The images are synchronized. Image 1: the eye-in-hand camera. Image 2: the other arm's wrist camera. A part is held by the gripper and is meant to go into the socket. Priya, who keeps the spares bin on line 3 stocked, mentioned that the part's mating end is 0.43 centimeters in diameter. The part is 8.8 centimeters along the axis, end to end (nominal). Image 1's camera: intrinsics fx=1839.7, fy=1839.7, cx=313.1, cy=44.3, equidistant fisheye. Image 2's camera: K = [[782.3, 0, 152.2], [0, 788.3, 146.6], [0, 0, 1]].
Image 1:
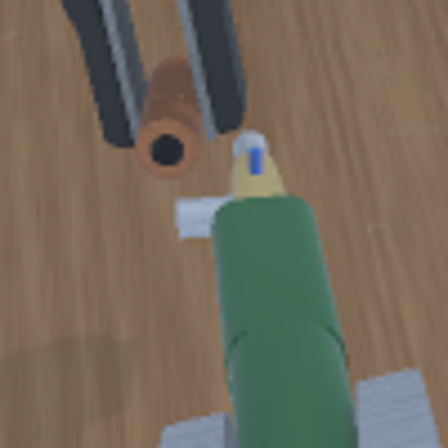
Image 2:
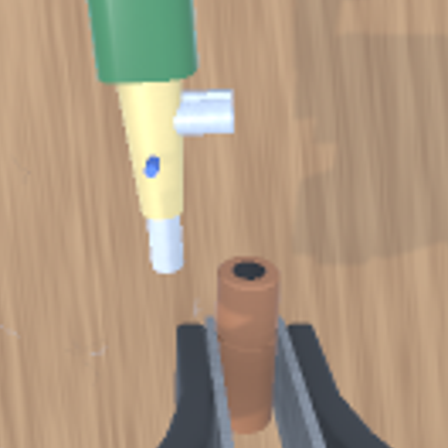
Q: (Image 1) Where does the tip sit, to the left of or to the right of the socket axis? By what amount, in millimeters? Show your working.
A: Tip at [249, 146], socket at [167, 150]
Gap along the axis ≈ 0.3 mm
Pushed straight in, it lands at [249, 145]
Its miss has a component of 81.6 px right
Scale that way ≈ 7.79 px/mm
Offset = 81.6 / 7.79 = 10.5 mm
Answer: Right, 10.5 mm
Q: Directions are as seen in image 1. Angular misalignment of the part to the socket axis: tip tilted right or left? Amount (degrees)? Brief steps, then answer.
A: Tip at [249, 146]
50 mm back along its center line: [279, 326]
If it were straight, that would be at [237, 335]
The difference has a component of 40.9 px right
At about 9.7 px/mm, that's 40.9 / 9.7 = 4.2 mm
Its tail end leans asin(4.2 / 50) = 5° that way, so its tip points left
Answer: Left, 5°
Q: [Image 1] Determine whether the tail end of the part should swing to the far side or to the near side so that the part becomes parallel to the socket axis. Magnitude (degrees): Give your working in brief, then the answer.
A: If it were straight, the part would be seen about 23° from end-on
It's seen about 22° from end-on
Its tail end leans 23 - 22 = 1° to the near side, so its tip points to the far side
Answer: Far side, 1°
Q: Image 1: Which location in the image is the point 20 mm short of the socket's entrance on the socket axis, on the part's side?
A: [155, 216]
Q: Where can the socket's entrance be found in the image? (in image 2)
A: [249, 270]
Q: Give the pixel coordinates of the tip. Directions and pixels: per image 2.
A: [168, 264]
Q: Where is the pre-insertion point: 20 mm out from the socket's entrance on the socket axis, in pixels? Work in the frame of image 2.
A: [255, 128]
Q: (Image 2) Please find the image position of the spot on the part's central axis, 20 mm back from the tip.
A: [153, 124]
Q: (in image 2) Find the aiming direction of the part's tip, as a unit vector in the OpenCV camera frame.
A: [0.10, 0.92, 0.39]
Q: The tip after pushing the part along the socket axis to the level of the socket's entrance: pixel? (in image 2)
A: [168, 266]
